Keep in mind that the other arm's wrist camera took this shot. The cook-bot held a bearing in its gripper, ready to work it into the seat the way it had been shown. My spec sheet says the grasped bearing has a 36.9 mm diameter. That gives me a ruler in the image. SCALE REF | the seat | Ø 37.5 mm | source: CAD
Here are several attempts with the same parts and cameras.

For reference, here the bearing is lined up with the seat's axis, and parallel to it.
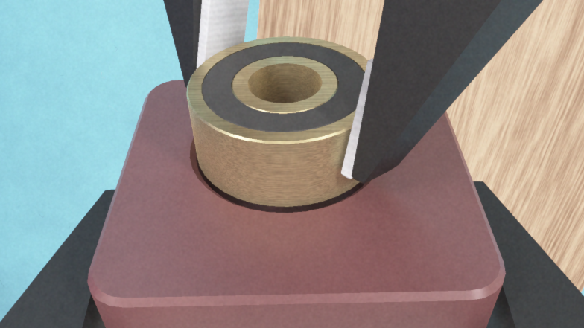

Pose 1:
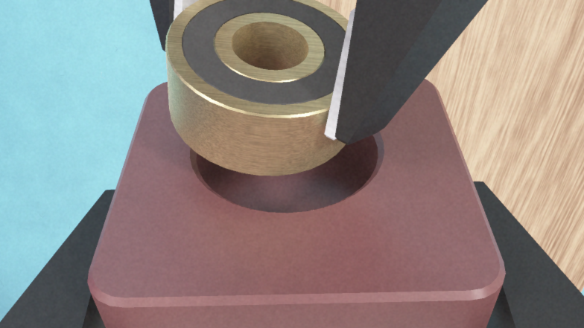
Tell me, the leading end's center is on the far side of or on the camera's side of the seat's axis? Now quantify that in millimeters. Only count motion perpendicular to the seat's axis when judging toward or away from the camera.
Far side, 2.8 mm

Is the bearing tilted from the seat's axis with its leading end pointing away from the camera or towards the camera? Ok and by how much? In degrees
Away, 9°

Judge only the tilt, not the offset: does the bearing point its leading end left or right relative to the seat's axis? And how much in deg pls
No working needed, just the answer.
Left, 8°
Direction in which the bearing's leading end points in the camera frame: [-0.12, 0.63, 0.77]

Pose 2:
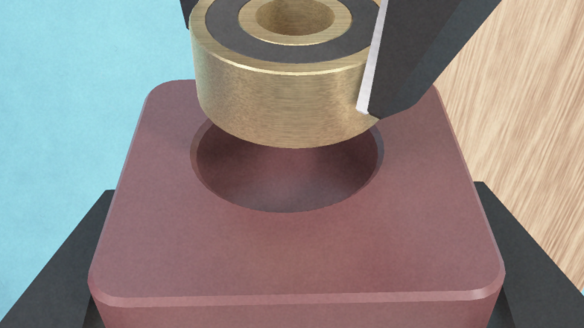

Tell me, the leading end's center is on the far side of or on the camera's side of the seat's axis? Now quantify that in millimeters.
Far side, 1.7 mm

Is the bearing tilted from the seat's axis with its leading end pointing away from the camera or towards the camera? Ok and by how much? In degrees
Away, 2°

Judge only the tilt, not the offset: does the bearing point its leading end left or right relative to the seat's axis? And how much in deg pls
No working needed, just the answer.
Left, 2°
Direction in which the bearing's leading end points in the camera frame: [-0.01, 0.72, 0.69]

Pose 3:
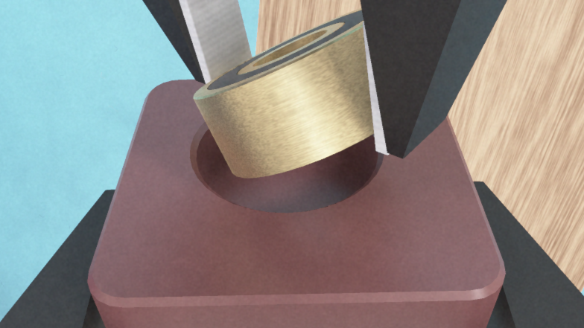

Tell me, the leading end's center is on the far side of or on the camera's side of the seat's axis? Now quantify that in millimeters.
Camera's side, 10.0 mm

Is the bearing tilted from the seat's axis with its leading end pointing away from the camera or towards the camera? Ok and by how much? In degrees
Towards, 22°

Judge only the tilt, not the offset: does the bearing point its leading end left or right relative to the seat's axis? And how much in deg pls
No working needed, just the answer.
Right, 24°
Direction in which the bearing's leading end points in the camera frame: [0.42, 0.85, 0.31]

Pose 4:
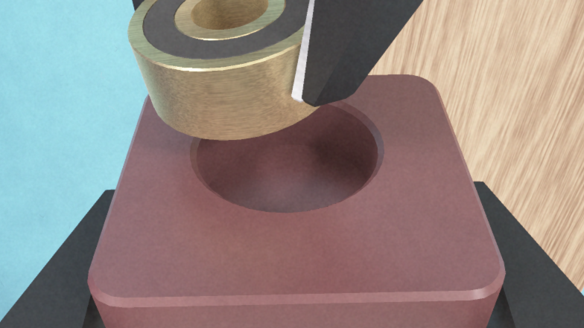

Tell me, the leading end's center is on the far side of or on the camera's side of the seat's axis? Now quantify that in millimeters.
Far side, 5.0 mm

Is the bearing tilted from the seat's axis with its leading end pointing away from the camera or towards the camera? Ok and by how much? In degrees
Away, 4°

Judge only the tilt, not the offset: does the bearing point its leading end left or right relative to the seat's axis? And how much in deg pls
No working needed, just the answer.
Right, 6°
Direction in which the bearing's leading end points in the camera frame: [0.12, 0.68, 0.72]

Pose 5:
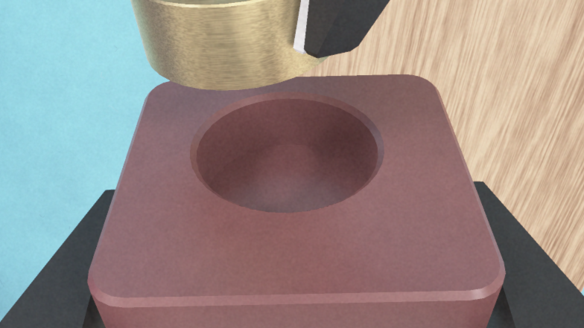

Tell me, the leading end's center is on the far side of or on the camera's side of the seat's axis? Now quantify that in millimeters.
Far side, 6.7 mm

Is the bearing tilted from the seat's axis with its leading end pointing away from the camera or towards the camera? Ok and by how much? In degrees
0°

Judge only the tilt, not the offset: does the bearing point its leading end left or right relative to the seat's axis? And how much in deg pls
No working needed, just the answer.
Right, 3°
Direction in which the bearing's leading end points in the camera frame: [0.08, 0.73, 0.68]
